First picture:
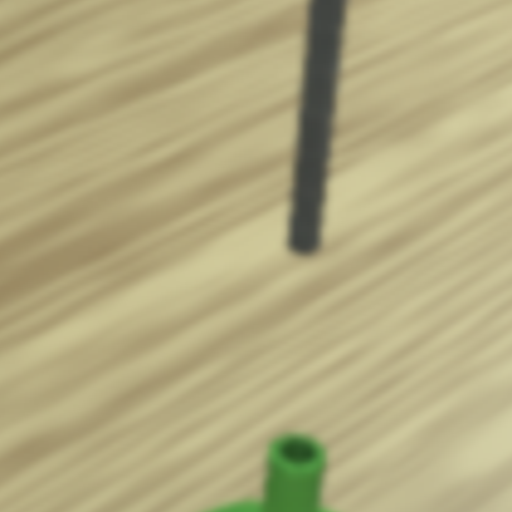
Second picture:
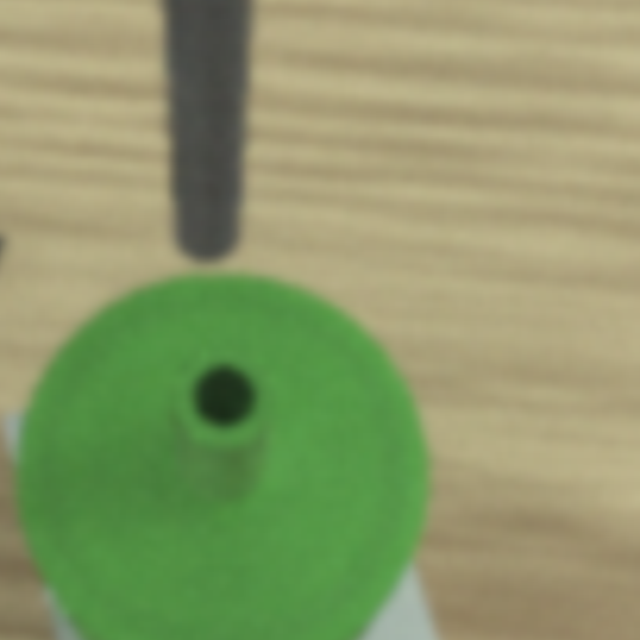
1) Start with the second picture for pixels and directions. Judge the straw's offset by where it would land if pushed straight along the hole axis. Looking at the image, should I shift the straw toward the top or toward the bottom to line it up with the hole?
Shift it toward the bottom of the image.

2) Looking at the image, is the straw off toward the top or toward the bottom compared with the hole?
It's off toward the top of the image.

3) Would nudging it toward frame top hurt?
Yes

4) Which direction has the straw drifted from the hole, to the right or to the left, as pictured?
It has drifted to the left.

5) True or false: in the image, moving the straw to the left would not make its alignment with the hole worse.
False

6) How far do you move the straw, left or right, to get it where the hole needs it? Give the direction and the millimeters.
1.8 mm right
